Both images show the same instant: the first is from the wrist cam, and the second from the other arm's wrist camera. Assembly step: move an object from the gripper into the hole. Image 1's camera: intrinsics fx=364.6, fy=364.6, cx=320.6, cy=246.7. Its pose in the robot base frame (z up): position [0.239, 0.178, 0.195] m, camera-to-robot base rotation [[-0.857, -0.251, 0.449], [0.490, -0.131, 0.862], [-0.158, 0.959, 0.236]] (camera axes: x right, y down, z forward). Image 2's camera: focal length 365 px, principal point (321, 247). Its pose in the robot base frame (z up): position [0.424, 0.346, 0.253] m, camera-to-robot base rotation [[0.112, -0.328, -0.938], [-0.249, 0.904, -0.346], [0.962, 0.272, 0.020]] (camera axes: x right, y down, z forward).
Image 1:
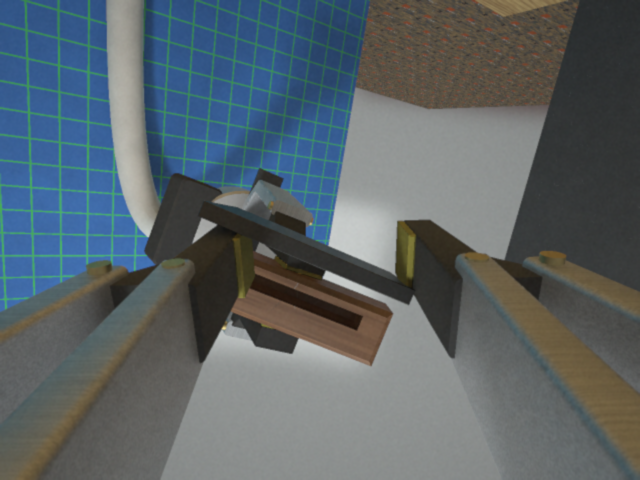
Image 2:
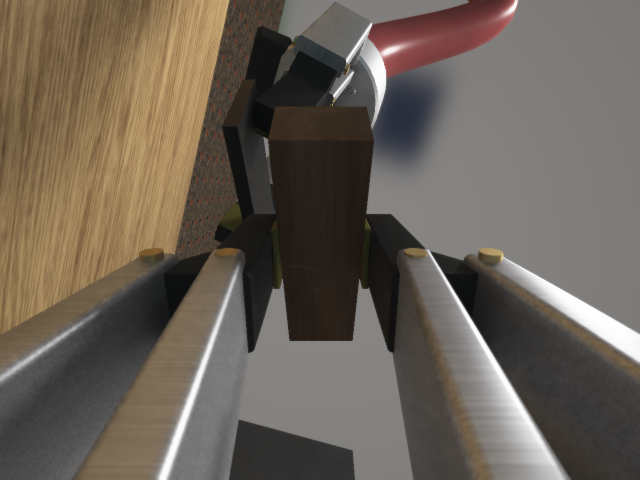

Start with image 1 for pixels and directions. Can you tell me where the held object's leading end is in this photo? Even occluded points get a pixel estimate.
(311, 245)

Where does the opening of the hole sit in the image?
(284, 293)

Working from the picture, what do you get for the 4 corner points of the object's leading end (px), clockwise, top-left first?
(237, 207), (390, 271), (385, 283), (232, 218)

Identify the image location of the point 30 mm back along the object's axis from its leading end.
(308, 251)

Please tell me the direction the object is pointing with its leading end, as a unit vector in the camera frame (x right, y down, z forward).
[0.01, -0.06, 1.00]

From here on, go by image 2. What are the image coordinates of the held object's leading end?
(247, 213)

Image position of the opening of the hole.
(310, 213)

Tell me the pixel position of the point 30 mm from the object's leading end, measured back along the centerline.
(258, 168)

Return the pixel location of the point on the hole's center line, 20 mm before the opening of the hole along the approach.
(311, 180)

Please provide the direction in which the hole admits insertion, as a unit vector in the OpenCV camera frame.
[0.00, 0.69, -0.73]

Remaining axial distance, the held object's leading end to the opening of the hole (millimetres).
4.1 mm

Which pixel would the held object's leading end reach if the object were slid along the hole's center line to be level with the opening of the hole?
(245, 220)

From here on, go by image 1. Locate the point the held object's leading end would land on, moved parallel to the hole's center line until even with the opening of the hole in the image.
(312, 244)

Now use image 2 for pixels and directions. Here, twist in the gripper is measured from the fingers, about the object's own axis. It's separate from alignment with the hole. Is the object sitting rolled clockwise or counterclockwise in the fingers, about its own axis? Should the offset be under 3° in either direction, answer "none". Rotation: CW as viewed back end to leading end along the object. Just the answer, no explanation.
Clockwise

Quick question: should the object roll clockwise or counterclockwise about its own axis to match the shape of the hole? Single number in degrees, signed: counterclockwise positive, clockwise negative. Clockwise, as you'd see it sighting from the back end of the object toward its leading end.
1.3

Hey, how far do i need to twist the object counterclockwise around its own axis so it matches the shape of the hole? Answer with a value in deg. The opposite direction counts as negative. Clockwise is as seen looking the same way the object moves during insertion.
1.3

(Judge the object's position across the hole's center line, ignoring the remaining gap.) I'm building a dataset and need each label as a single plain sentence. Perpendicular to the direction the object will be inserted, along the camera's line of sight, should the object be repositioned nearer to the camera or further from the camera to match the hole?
It should be repositioned nearer to the camera.

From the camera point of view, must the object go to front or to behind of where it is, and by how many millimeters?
To front, 7.3 mm
